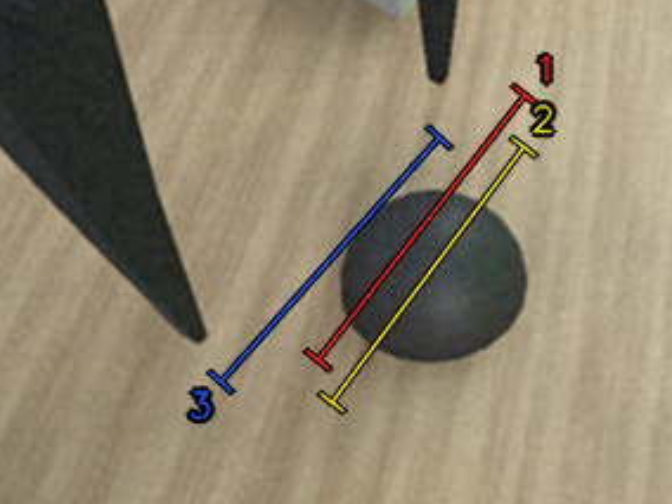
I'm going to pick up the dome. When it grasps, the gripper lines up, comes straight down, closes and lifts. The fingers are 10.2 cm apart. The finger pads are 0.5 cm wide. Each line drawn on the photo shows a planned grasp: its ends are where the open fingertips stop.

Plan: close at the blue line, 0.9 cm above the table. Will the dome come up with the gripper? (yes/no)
no
